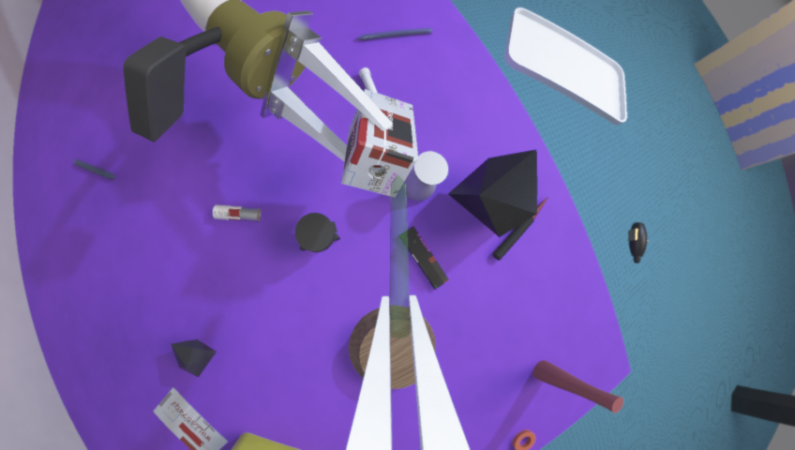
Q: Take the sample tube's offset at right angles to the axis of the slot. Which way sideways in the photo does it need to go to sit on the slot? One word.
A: left
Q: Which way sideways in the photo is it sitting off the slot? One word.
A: right
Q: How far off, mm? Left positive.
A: -13.0 mm
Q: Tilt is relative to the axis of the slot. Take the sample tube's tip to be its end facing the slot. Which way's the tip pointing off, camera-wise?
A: Away from the camera.
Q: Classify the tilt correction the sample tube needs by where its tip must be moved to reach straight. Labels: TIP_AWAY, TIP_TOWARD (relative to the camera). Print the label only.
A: TIP_TOWARD
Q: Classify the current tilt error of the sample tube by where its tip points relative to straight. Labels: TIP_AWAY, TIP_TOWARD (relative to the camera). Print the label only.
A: TIP_AWAY
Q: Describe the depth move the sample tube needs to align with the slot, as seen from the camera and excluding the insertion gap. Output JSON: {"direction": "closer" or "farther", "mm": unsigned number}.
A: {"direction": "farther", "mm": 3.9}
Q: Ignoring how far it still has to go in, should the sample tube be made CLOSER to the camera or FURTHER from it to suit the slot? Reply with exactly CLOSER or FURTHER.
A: FURTHER
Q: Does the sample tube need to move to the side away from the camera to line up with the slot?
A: Yes
